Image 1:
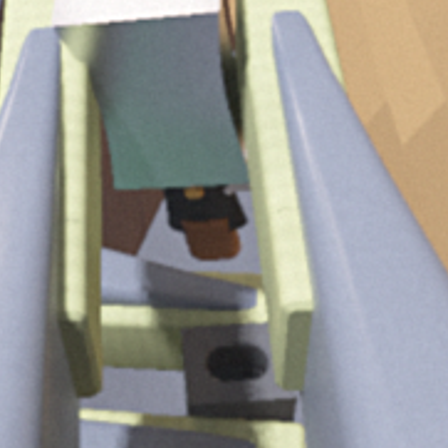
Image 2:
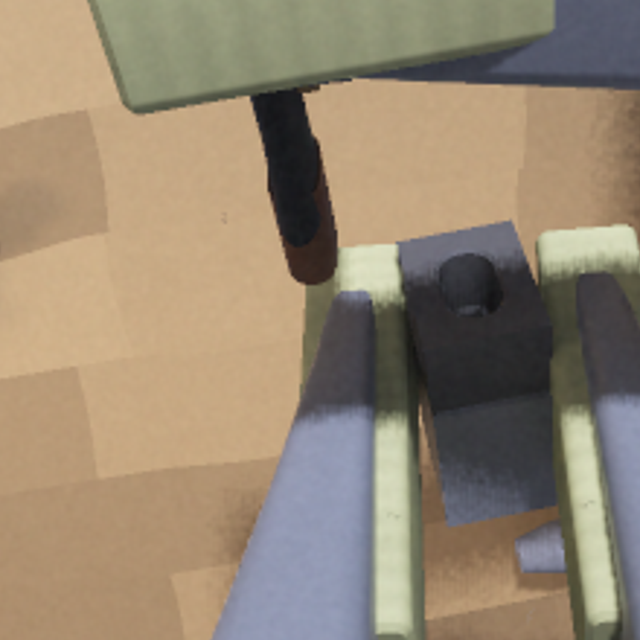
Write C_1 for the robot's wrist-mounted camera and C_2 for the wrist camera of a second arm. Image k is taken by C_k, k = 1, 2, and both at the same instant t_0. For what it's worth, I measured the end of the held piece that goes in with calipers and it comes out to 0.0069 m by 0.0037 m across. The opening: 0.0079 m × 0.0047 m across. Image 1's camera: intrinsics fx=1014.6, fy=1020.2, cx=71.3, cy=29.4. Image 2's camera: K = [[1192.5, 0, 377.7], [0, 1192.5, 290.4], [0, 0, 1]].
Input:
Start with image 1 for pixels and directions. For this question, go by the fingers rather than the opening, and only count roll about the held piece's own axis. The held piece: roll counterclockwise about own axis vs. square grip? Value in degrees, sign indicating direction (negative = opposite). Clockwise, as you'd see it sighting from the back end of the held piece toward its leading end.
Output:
-6

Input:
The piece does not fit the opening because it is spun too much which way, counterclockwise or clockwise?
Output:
clockwise

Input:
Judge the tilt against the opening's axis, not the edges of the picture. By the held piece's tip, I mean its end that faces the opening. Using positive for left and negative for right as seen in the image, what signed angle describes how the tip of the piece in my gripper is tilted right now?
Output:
-8°

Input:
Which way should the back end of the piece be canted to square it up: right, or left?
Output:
It should be canted right.

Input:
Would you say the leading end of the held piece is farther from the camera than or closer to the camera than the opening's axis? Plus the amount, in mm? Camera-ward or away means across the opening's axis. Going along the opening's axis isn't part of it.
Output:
farther, 11.7 mm

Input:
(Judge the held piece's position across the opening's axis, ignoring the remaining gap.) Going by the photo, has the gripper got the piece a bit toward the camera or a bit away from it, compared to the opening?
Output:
A bit away from the camera, 11.7 mm.
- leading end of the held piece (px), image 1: x=215, y=248
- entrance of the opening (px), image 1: x=237, y=361
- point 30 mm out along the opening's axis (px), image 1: x=242, y=236
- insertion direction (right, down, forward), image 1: [0.10, 0.67, 0.73]
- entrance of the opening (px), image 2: x=470, y=281
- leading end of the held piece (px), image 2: x=313, y=252
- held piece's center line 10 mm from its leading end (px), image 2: x=292, y=159
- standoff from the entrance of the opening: 7.4 mm
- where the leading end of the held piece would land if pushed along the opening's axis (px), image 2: x=327, y=320
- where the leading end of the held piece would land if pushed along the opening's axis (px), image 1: x=215, y=276
